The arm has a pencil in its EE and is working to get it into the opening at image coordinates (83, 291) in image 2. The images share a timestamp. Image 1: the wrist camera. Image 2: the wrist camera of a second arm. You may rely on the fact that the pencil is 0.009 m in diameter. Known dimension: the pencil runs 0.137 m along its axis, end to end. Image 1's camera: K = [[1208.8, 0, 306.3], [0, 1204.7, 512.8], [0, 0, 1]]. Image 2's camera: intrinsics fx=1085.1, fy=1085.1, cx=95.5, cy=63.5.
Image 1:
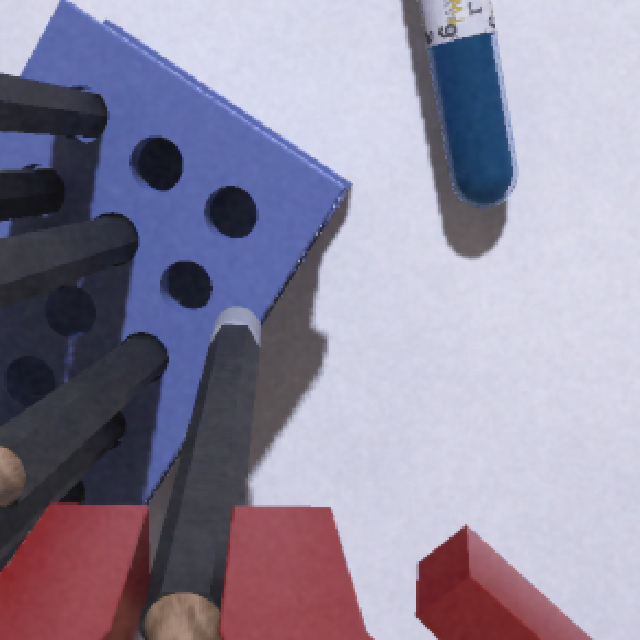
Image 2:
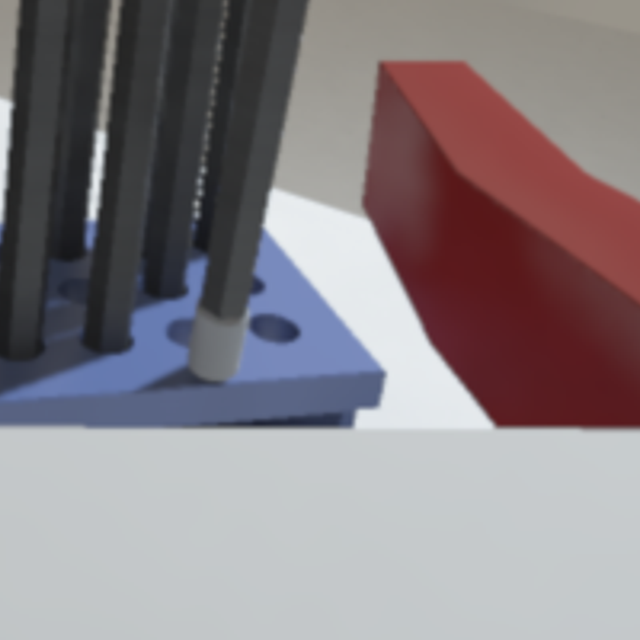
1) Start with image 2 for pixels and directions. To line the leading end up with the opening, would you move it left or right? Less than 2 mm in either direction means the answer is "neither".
Left

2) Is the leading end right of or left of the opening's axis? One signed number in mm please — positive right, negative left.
+24.8

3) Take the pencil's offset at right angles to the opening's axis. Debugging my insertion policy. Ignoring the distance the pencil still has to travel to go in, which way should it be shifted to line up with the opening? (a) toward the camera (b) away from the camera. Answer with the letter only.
b

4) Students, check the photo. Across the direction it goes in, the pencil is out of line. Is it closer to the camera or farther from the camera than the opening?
Closer

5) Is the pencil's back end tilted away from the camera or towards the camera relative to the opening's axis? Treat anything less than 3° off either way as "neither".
Towards

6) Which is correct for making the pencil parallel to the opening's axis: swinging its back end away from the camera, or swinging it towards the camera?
Away
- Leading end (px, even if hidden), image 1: (237, 329)
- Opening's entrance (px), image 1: (70, 311)
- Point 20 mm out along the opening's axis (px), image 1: (41, 325)
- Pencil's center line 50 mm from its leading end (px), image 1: (224, 403)
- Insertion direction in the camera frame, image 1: [0.07, -0.28, 0.96]
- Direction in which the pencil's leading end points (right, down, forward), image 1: [-0.01, -0.37, 0.93]
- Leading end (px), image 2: (212, 367)
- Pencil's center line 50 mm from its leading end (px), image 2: (260, 112)
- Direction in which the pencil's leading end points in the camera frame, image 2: [-0.10, 0.89, 0.44]
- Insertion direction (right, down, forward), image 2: [-0.10, 0.94, 0.32]
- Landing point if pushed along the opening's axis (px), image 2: (211, 374)
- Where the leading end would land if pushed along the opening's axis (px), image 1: (238, 327)

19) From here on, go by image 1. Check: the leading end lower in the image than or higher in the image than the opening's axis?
Lower
